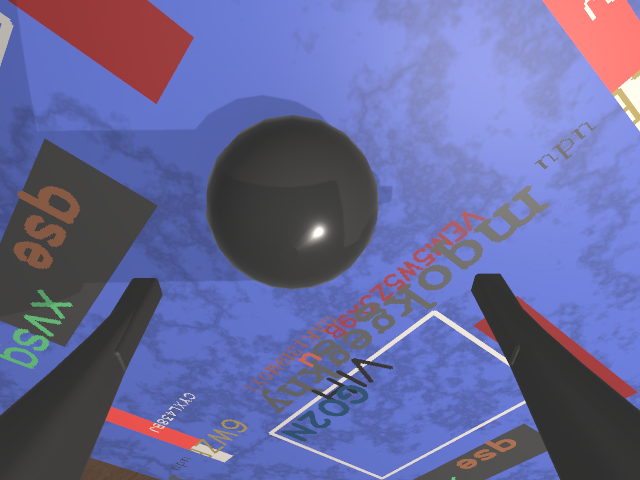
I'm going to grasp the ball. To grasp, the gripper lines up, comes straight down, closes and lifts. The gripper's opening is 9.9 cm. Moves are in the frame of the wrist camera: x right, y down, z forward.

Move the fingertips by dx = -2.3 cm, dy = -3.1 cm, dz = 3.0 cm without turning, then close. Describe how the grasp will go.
It's held firmly, and lifts cleanly.

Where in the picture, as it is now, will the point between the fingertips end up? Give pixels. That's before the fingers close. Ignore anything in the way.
(261, 197)
